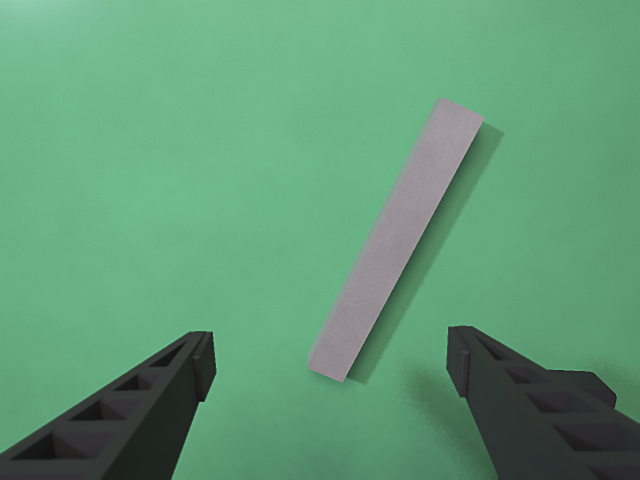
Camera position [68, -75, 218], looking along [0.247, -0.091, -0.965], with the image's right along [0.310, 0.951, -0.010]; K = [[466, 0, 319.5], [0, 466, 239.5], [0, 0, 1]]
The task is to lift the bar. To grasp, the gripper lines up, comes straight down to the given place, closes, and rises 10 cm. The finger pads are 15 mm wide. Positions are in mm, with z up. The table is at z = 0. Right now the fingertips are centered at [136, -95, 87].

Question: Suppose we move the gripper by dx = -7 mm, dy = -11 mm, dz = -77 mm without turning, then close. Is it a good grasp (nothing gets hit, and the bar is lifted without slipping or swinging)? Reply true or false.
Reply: false
